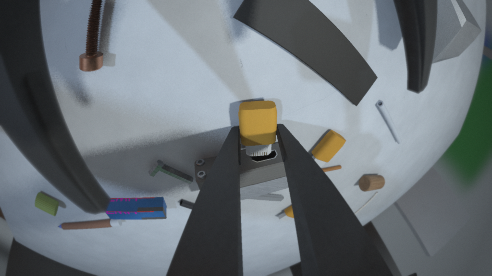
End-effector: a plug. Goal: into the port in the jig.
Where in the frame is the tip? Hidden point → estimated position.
(258, 152)
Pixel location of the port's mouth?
(264, 156)
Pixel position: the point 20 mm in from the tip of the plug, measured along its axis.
(258, 133)
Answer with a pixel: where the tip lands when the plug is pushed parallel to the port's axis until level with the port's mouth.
(258, 154)
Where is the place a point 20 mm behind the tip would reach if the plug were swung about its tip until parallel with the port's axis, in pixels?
(258, 133)
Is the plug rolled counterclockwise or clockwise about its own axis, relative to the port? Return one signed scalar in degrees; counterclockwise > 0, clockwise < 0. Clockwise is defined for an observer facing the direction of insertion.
-12
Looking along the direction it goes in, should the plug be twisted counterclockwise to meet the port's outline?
Yes.
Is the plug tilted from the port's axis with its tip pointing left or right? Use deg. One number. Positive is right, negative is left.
0
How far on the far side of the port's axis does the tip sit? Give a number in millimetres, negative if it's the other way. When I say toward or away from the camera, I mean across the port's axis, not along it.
1.8
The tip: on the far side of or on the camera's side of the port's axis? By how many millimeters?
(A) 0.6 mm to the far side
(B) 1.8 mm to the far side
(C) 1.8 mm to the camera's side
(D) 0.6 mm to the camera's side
B
